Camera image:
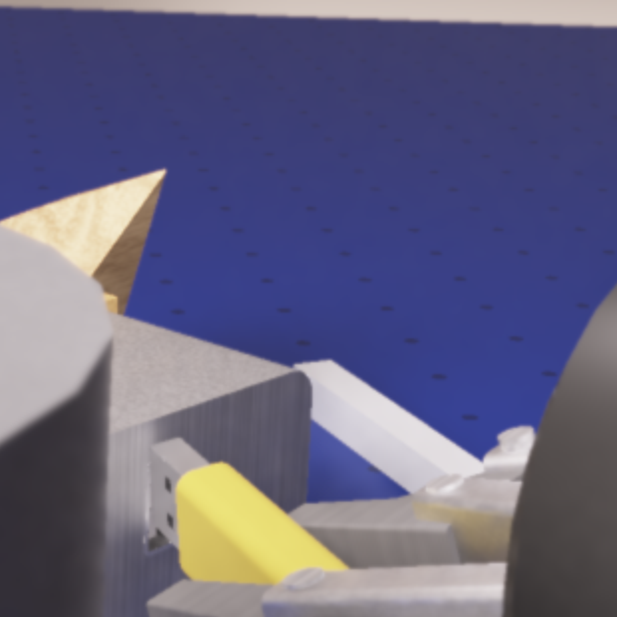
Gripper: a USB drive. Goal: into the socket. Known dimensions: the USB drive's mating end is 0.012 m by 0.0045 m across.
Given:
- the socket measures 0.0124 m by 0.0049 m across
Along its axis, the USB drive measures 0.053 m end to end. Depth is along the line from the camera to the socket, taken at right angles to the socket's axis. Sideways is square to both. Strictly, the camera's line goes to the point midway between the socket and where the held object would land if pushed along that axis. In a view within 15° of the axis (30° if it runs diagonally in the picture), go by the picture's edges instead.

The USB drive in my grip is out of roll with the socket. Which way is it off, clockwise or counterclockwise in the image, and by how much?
Counterclockwise, by 8°.

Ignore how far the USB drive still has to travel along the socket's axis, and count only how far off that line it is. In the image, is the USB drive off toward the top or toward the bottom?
Top

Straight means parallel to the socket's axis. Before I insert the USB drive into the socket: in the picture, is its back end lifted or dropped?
Dropped

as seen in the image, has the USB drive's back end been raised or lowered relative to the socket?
it's been lowered.

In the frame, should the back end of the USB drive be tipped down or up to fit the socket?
up

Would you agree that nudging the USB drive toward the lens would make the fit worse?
Yes

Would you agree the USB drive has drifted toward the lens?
Yes

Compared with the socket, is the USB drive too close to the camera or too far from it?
Too close

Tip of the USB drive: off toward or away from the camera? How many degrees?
Away, 18°

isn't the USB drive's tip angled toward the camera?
no

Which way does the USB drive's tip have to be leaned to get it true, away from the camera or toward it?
Toward
